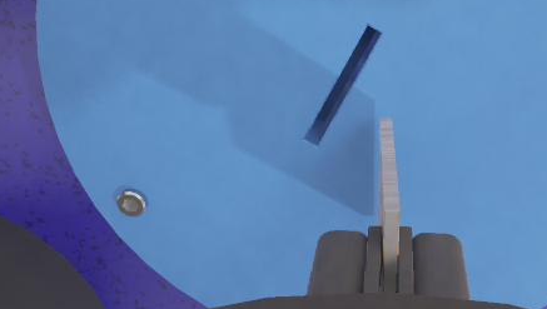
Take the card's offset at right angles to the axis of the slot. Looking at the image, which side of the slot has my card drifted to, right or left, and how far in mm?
Right, 10.0 mm
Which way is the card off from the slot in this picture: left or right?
right
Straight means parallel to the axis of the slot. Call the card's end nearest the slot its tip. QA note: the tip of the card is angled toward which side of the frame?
Left
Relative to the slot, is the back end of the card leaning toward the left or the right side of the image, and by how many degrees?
Toward the right side, 3 degrees
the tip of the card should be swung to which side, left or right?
right
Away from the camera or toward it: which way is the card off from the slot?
away
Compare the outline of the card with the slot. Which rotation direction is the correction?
Clockwise
